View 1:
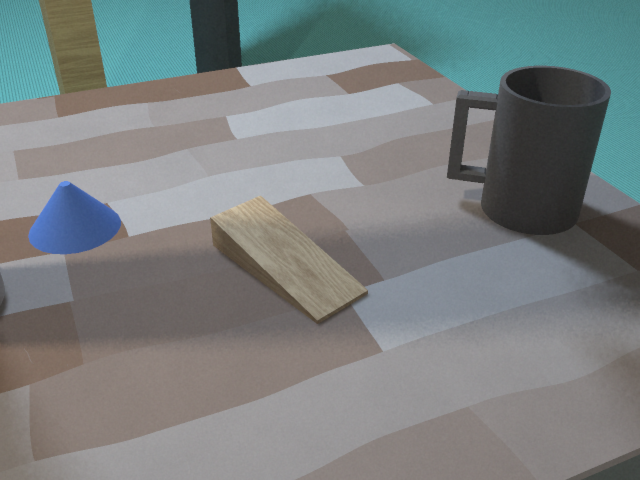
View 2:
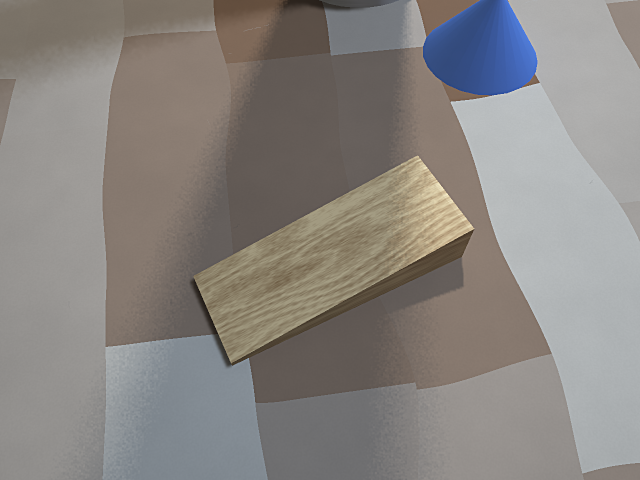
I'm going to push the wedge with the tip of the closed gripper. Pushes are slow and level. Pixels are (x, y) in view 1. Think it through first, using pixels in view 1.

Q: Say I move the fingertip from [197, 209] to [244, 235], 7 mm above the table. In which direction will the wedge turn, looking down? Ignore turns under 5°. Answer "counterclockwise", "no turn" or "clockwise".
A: Center of mass: [273, 249]
The line of the push goes through the center of mass.
That leaves almost no lever to turn it.
Answer: no turn
